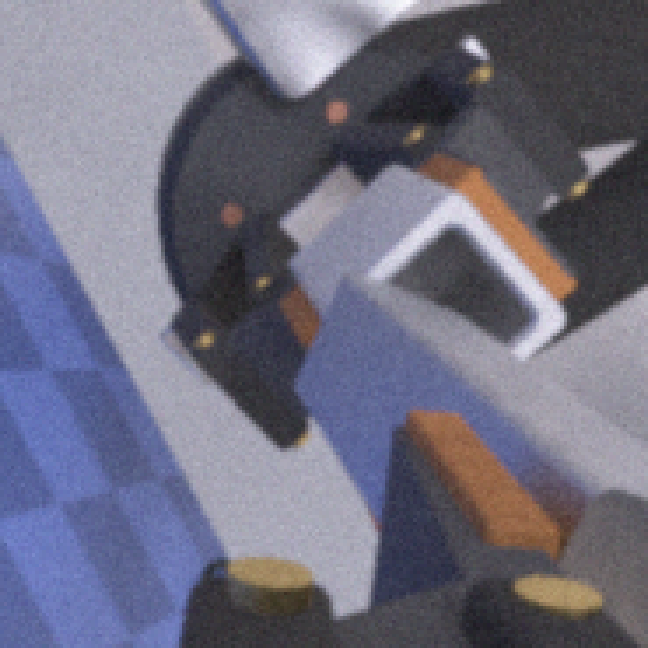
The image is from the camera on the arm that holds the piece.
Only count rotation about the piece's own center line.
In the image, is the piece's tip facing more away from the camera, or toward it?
Away
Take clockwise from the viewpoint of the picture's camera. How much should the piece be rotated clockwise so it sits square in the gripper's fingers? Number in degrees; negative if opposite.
-18
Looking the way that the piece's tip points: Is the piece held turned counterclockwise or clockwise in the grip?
Clockwise
